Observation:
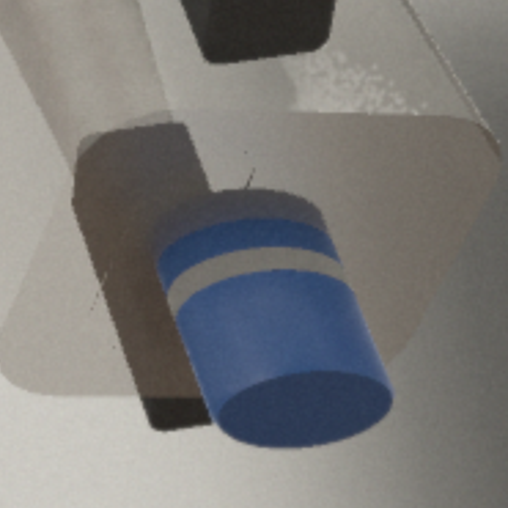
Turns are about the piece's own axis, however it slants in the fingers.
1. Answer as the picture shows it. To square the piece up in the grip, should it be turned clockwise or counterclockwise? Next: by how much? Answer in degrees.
counterclockwise, 13°
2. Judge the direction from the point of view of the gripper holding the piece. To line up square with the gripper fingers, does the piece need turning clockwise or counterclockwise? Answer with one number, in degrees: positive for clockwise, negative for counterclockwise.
13
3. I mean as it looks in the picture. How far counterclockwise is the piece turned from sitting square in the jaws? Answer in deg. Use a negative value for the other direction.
-13
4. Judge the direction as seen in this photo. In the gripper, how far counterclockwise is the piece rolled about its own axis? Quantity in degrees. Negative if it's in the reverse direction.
-13
